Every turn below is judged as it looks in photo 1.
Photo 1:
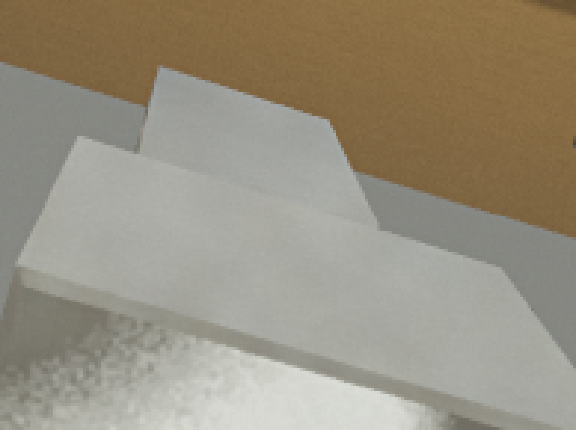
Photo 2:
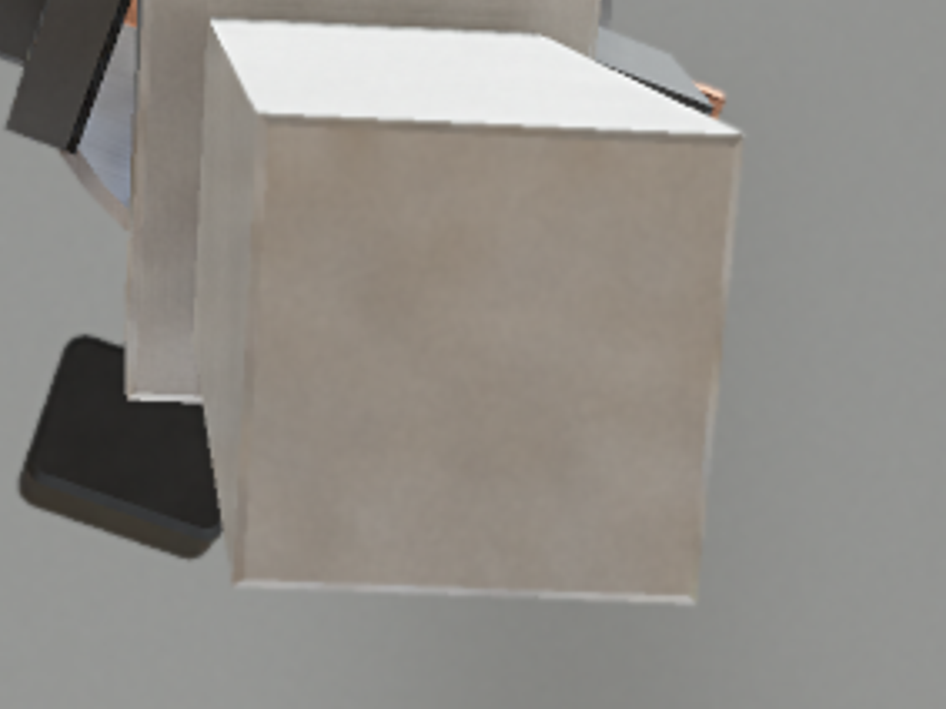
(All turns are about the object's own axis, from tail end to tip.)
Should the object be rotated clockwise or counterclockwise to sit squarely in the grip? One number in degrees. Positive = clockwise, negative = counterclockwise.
-18
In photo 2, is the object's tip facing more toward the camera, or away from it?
Toward
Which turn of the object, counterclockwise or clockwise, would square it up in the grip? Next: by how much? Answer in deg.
18 degrees counterclockwise
